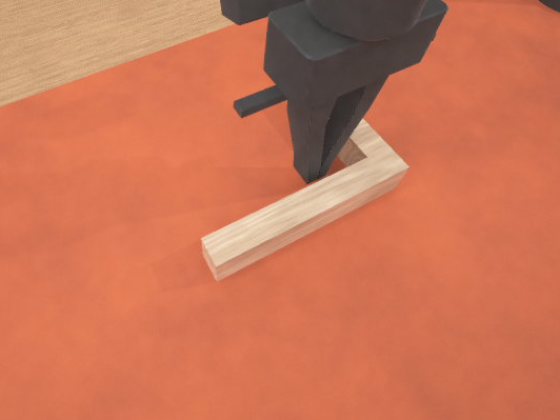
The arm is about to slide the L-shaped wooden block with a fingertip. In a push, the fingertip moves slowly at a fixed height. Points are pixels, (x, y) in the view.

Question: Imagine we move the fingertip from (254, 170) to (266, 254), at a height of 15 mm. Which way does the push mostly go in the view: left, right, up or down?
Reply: down

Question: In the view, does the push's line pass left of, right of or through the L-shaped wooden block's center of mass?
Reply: Left of it

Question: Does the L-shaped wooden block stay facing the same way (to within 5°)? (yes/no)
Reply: no
